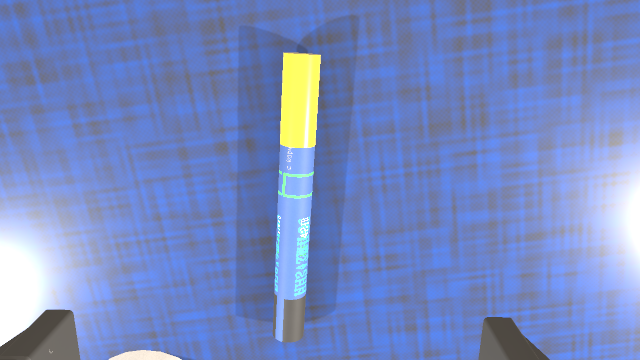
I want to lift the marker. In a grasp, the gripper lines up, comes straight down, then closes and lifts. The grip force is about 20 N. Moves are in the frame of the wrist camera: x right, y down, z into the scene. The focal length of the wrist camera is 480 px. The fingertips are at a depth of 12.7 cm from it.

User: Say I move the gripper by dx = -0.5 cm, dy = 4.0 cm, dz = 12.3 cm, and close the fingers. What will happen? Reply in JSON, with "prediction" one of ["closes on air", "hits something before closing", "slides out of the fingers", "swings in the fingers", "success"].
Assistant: {"prediction": "success"}

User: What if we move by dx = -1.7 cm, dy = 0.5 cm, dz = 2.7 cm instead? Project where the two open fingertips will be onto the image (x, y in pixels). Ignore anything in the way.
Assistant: (67, 324) and (399, 330)
